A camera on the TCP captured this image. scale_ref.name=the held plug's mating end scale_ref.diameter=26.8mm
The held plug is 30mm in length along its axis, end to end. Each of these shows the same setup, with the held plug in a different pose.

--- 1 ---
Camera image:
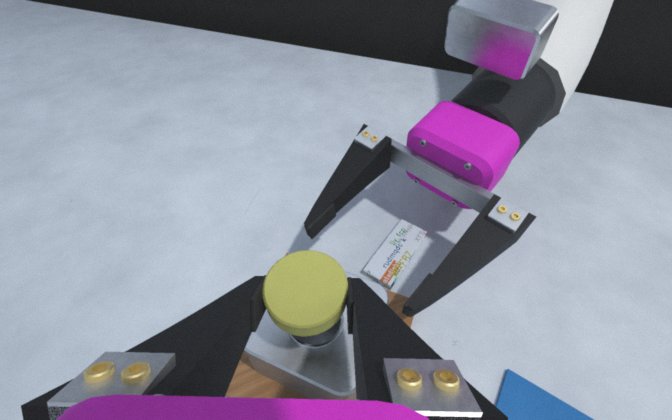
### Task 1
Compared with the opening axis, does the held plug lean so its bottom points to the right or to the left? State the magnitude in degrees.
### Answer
1 degree right
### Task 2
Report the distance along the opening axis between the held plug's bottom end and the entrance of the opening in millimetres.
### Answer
7.8 mm

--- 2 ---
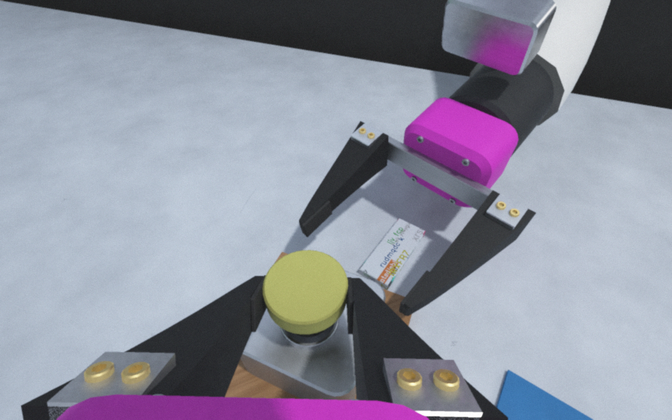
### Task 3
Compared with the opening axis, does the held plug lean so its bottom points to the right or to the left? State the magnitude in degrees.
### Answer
0 degrees
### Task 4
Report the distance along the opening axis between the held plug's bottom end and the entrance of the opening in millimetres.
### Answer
2.4 mm

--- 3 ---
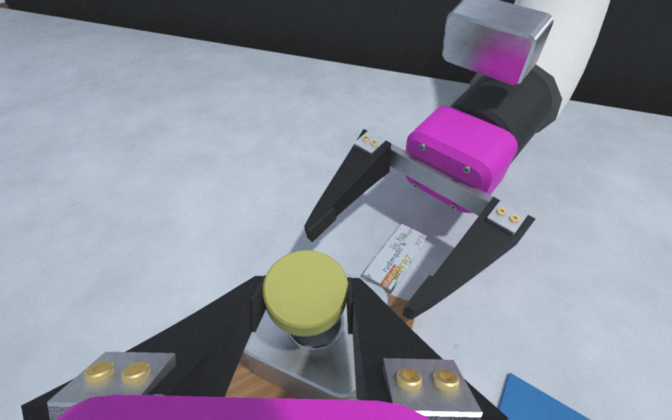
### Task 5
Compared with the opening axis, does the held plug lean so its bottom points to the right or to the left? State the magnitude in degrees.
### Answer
2 degrees left
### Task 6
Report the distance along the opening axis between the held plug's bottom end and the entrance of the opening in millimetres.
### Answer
7.5 mm

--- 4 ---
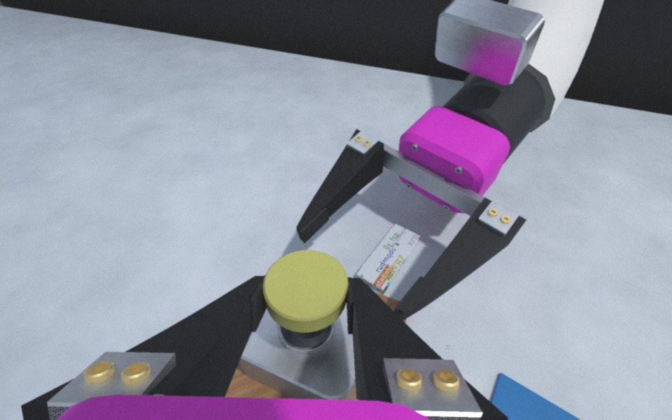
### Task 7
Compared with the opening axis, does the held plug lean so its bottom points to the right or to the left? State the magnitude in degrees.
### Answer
2 degrees left
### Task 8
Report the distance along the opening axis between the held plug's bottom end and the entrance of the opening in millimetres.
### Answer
9.2 mm

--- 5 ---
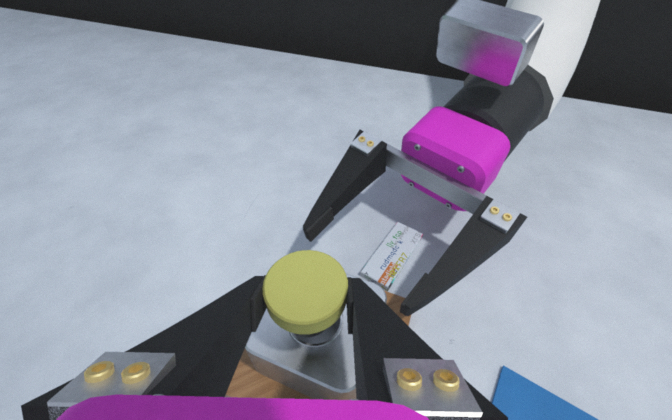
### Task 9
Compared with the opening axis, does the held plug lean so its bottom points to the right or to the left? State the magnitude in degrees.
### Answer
0 degrees
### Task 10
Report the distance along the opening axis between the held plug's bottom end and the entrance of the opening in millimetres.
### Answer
12.1 mm

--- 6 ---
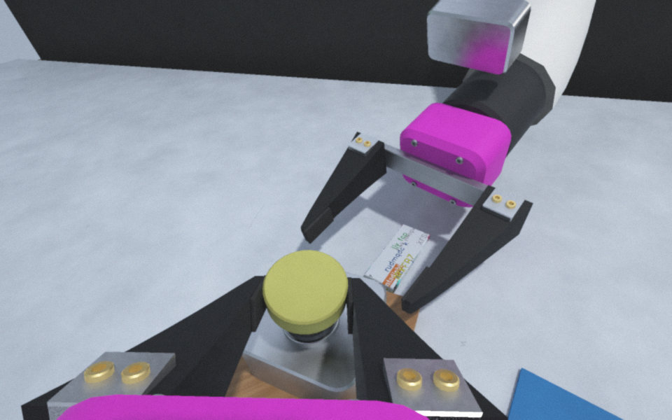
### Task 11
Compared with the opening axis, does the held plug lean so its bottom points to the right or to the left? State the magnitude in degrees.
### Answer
3 degrees left
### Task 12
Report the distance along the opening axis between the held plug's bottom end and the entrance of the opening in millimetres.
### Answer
4.3 mm

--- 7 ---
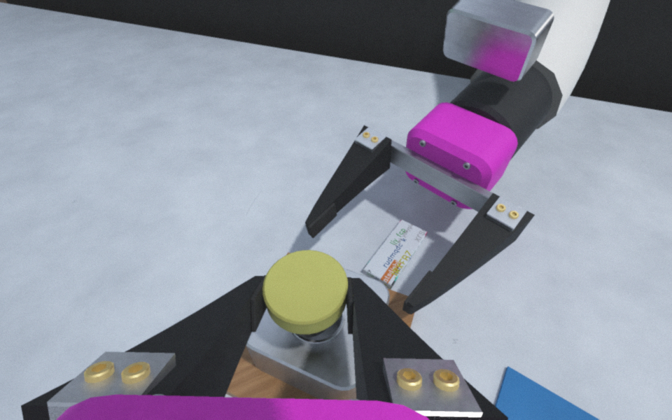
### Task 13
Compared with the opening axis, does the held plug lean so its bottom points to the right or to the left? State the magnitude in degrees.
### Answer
1 degree right
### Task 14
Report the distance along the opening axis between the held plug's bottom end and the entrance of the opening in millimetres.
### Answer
8.2 mm

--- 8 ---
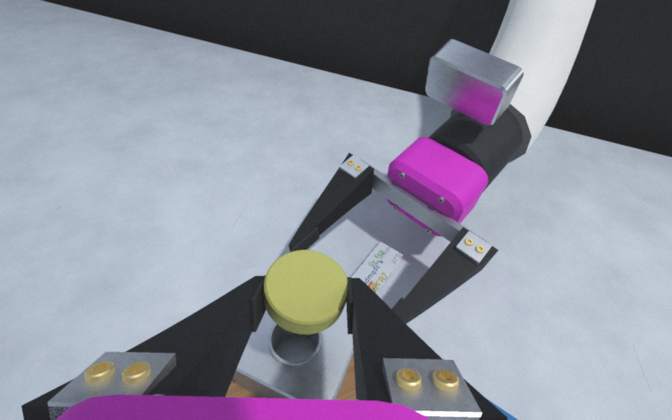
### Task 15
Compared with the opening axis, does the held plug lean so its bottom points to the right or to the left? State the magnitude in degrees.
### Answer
6 degrees left
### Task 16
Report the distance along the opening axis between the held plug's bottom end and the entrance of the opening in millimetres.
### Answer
30.1 mm
